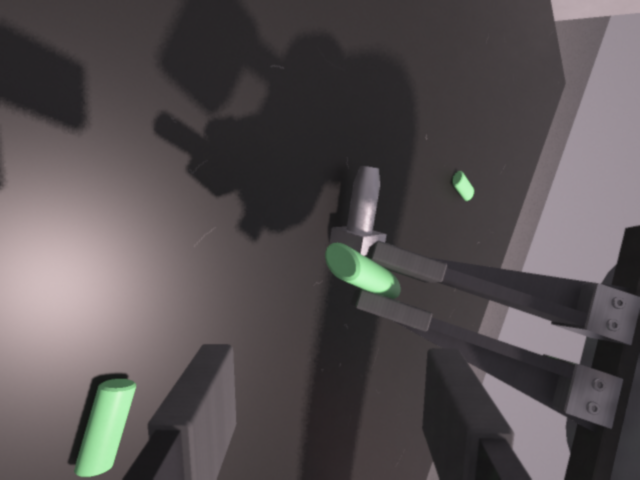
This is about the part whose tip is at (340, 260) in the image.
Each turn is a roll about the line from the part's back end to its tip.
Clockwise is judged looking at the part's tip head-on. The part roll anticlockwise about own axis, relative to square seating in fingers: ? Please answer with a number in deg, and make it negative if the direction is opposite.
-26.9
